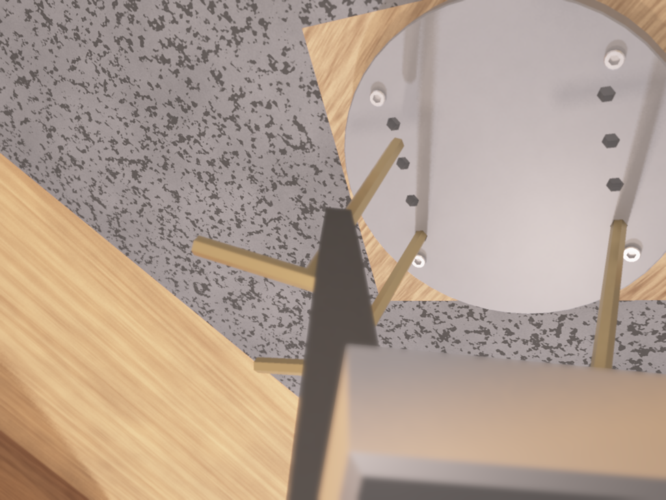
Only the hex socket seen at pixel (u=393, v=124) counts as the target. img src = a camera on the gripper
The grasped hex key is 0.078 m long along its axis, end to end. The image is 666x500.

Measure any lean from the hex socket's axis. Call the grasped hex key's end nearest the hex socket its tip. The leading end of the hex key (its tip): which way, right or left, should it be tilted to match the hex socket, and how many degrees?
Right, 4°
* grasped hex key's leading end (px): (397,143)
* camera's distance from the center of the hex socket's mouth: 21.3 cm
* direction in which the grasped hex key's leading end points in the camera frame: [0.32, -0.51, 0.80]
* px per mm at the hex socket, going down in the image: 3.0
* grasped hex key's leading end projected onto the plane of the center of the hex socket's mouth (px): (407,131)
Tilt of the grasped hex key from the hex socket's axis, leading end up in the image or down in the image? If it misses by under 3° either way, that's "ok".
ok
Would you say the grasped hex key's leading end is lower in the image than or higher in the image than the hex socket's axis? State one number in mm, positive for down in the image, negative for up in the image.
1.7
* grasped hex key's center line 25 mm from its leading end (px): (375,178)
